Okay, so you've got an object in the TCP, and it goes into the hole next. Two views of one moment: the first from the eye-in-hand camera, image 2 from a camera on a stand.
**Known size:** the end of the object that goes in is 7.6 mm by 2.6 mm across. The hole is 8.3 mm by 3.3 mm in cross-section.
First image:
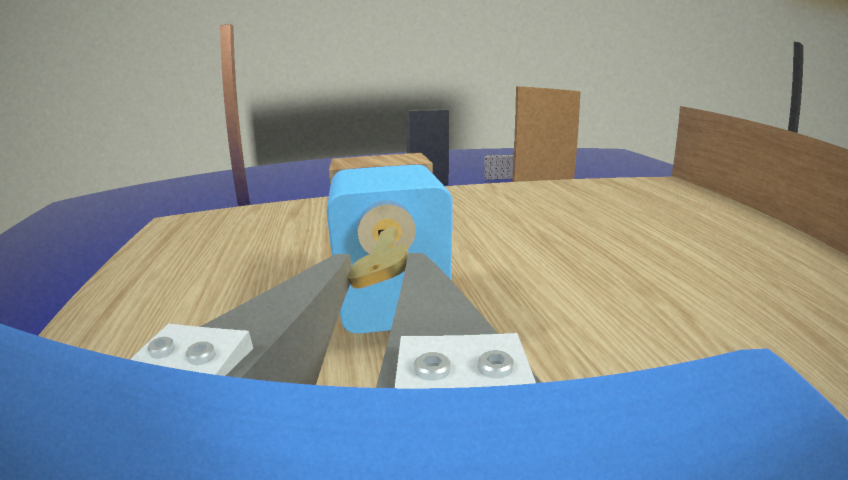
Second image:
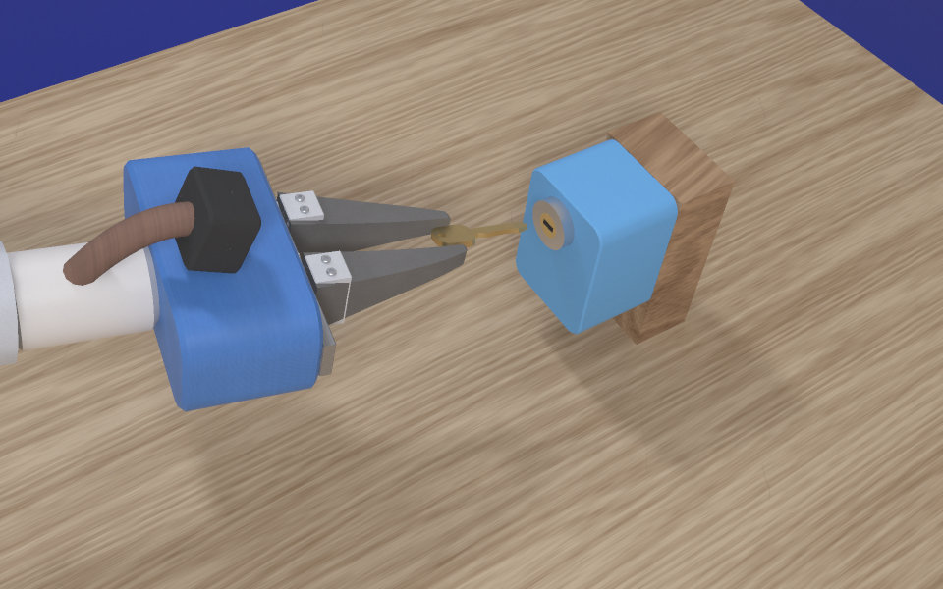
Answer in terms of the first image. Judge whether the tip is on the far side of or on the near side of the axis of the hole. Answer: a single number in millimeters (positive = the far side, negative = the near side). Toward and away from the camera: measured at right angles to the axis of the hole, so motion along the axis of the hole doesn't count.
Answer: -7

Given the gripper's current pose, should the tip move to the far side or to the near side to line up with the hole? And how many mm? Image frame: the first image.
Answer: 7 mm to the far side

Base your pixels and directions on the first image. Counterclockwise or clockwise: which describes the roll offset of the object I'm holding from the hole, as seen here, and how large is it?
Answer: Counterclockwise, 19°.

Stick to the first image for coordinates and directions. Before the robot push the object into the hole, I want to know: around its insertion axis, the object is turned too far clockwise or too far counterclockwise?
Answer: Too far counterclockwise

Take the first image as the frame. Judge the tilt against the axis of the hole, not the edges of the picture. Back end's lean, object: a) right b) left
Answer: b

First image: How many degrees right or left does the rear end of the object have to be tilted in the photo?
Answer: 10° right.

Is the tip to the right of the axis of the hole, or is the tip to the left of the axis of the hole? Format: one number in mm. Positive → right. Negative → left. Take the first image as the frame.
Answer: 2

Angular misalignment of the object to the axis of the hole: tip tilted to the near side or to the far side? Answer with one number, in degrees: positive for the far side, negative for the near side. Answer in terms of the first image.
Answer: 8

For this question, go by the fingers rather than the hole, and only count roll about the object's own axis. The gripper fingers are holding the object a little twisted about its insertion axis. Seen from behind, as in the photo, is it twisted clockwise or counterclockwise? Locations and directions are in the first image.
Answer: Counterclockwise
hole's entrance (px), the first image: x=387, y=232
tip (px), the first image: x=391, y=229
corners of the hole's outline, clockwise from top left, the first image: x=377, y=229, x=395, y=228, x=396, y=234, x=378, y=236
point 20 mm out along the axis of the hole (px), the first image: x=391, y=250
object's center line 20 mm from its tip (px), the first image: x=385, y=245
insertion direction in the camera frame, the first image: [-0.19, -0.39, 0.90]
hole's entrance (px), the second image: x=548, y=225
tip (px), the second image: x=526, y=226
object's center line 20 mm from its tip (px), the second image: x=490, y=231
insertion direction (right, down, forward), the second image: [0.83, -0.36, 0.43]
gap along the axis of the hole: 16 mm
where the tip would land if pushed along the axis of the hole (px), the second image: x=550, y=216
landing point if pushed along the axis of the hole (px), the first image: x=387, y=217

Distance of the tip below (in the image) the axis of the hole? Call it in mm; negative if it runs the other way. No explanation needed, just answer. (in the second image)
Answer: -4

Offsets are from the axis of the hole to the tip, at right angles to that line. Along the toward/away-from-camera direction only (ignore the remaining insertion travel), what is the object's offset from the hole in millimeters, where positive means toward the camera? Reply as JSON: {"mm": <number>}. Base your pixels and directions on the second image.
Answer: {"mm": 6}
